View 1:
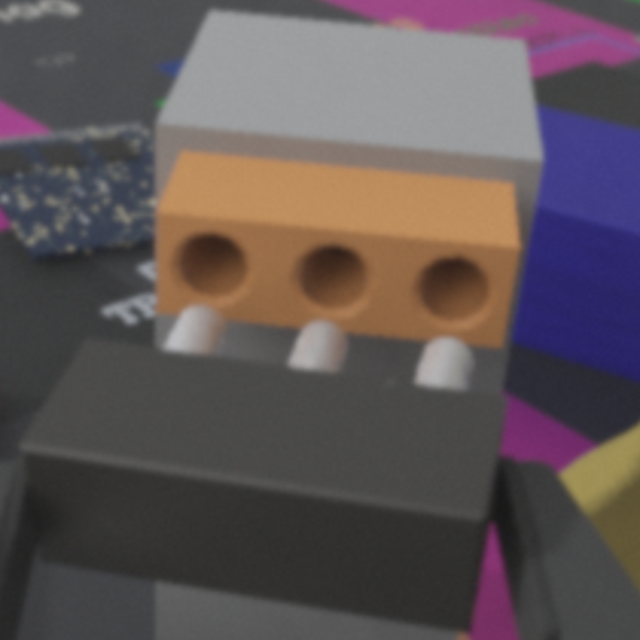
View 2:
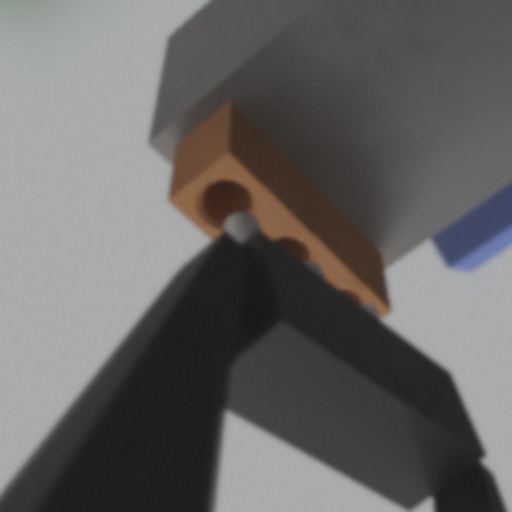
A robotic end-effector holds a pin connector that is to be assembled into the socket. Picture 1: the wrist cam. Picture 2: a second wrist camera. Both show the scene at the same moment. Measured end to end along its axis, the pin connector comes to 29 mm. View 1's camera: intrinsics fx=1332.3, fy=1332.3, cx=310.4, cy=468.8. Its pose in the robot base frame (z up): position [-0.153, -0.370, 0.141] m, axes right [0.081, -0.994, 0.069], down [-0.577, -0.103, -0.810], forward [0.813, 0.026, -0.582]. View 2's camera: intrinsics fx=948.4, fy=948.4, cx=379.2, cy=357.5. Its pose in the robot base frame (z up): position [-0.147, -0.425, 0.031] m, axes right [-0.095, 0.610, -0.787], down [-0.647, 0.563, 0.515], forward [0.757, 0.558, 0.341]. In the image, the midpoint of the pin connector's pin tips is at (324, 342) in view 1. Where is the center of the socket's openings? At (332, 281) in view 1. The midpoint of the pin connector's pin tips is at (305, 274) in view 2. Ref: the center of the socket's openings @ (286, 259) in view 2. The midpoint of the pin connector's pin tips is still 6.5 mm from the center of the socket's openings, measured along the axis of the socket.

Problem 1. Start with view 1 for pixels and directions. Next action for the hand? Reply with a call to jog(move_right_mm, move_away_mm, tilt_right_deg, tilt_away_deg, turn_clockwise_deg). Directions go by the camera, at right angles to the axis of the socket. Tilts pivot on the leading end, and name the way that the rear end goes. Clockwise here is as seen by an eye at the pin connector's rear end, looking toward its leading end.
jog(0.0, -3.2, 8, -6, 3)
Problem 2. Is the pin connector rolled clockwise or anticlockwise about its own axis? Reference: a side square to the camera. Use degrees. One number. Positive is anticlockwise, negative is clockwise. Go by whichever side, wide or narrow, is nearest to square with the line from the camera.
17
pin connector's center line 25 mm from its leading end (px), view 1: (258, 511)
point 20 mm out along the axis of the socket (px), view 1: (317, 388)
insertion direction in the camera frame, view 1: [0.08, -0.58, 0.81]
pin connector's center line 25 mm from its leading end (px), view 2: (346, 405)
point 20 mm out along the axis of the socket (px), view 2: (289, 350)
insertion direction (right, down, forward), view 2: [-0.10, -0.65, 0.76]
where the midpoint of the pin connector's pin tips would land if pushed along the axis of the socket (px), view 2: (304, 248)
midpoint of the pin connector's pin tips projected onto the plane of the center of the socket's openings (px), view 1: (329, 309)
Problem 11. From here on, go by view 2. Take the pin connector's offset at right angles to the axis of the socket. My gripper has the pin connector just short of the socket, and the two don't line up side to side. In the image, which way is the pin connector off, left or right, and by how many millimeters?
Right, 2.6 mm
